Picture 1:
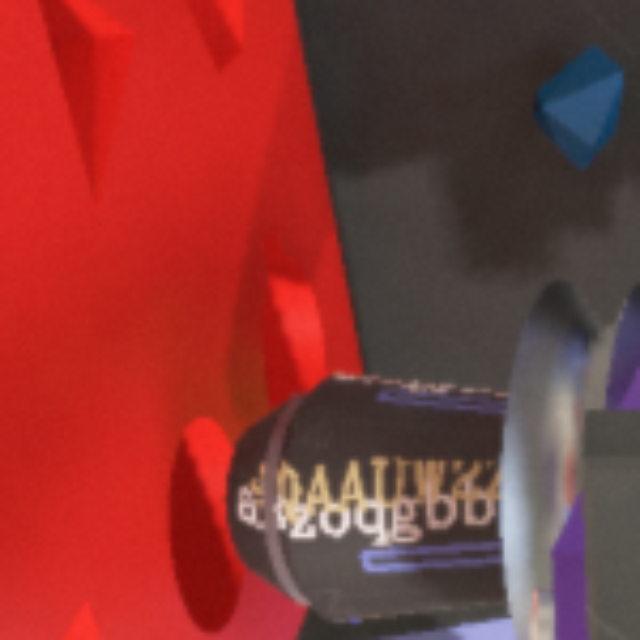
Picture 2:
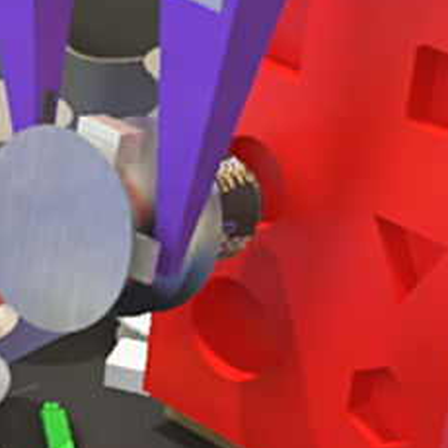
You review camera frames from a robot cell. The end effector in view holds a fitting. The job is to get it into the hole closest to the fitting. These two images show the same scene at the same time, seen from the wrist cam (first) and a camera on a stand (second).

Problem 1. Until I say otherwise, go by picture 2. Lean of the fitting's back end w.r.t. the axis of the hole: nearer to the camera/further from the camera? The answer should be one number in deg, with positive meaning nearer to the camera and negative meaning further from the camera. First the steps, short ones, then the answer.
Tip at (236, 201)
50 mm back along its center line: (132, 217)
If it were straight, that would be at (122, 240)
The difference has a component of 15.1 px nearer to the camera
At about 2.28 px/mm, that's 15.1 / 2.28 = 6.6 mm
Its back end leans asin(6.6 / 50) = 8° that way, so its tip points further from the camera
Answer: 8
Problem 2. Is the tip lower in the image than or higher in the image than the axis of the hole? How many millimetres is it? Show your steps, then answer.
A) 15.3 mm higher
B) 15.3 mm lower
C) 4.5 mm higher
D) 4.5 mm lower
Tip at (236, 201), hole at (248, 182)
Gap along the axis ≈ 6.6 mm
Pushed straight in, it lands at (250, 196)
Its miss has a component of 14.3 px toward the bottom of the picture
Scale that way ≈ 3.21 px/mm
Offset = 14.3 / 3.21 = 4.5 mm
Answer: D
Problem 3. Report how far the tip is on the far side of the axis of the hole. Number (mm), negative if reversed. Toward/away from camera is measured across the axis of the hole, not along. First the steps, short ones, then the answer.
Picture 2: tip at (236, 201), hole at (248, 182)
Picture 1: tip at (263, 498), hole at (210, 526)
Let g be the gap along the axis, d the offset away from picture 2's camera, and s the offset downward in picture 2
s ≈ 4.5 mm
In picture 2 it looks 5.5 mm out along the axis: 0.7 g + 0.71 d = 5.5
In picture 1 it looks 7.3 mm out along the axis: 0.94 g + 0.31 d + 0.14 s = 7.3
Solving: g = 6.7 mm, d = 1.1 mm
Answer: 1.1
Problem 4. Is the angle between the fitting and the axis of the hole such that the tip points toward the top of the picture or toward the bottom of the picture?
down
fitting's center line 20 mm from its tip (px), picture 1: (397, 498)
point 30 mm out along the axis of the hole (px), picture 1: (425, 515)
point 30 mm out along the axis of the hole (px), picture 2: (182, 204)
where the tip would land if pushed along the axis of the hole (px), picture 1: (216, 500)
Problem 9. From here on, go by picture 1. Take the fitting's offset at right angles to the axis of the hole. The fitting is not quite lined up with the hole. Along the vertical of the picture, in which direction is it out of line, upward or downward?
Upward
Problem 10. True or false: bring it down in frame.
True
